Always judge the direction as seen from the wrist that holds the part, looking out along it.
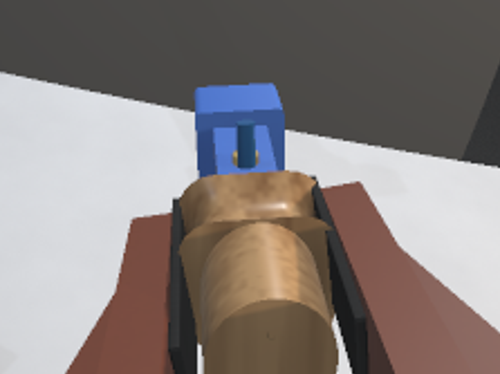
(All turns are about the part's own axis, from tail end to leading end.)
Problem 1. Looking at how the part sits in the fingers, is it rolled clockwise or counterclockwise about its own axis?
Clockwise
